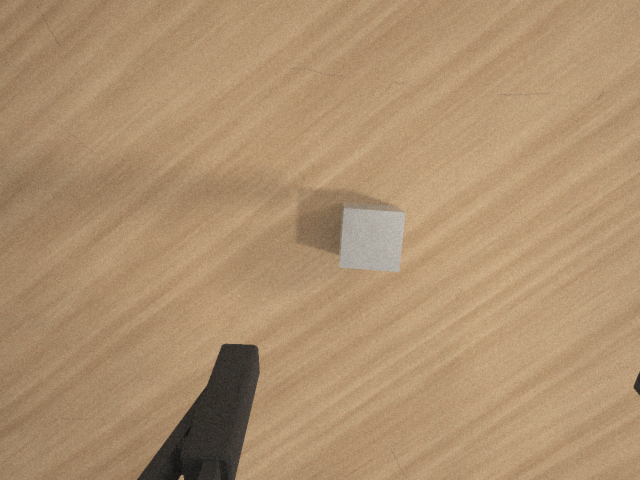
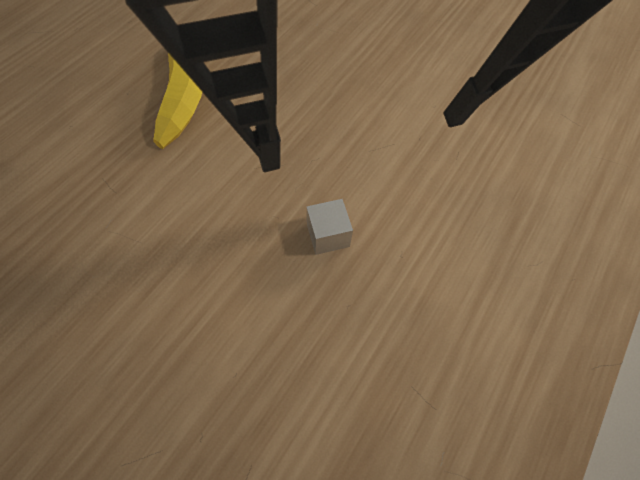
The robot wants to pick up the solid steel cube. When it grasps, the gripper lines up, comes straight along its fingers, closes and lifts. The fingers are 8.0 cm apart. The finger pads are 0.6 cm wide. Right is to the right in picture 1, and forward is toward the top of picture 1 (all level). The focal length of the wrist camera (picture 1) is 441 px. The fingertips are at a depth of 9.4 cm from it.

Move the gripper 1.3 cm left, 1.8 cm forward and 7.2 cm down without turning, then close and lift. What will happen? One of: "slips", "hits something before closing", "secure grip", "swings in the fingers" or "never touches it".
never touches it

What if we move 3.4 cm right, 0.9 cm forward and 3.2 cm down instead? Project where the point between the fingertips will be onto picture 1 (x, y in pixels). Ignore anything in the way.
(542, 285)

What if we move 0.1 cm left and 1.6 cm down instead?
(425, 336)

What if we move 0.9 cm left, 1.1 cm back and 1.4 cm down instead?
(394, 383)
